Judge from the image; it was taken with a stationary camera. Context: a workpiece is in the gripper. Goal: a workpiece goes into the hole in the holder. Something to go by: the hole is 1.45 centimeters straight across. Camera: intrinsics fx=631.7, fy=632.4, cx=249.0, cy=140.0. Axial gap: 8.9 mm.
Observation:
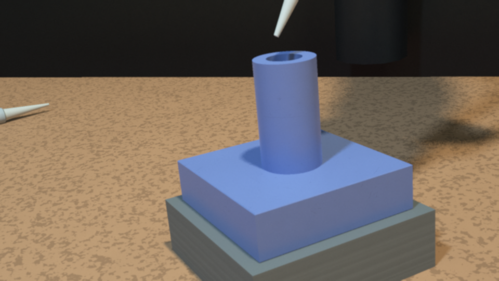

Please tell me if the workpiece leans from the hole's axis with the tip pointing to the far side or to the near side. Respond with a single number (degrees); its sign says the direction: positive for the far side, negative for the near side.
-19
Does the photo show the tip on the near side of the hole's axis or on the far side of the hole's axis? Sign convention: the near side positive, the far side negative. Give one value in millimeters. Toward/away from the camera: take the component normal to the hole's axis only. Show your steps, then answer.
Tip at (276, 36), hole at (284, 57)
Gap along the axis ≈ 8.9 mm
Pushed straight in, it lands at (278, 58)
Its miss has a component of 0.8 px to the near side
Scale that way ≈ 0.5 px/mm
Offset = 0.8 / 0.5 = 1.6 mm
So: 1.6
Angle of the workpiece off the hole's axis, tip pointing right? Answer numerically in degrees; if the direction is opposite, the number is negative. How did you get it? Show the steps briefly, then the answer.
Tip at (276, 36)
10 mm back along its center line: (286, 12)
If it were straight, that would be at (274, 9)
The difference has a component of 11.8 px right
At about 2.61 px/mm, that's 11.8 / 2.61 = 4.5 mm
Its upper end leans asin(4.5 / 10) = 27° that way, so its tip points left
So: -27
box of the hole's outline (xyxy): [265, 53, 302, 61]
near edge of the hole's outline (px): (284, 61)
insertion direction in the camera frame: [0.09, 0.95, 0.31]
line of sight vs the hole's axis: 79°
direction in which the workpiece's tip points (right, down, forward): [-0.38, 0.92, 0.01]
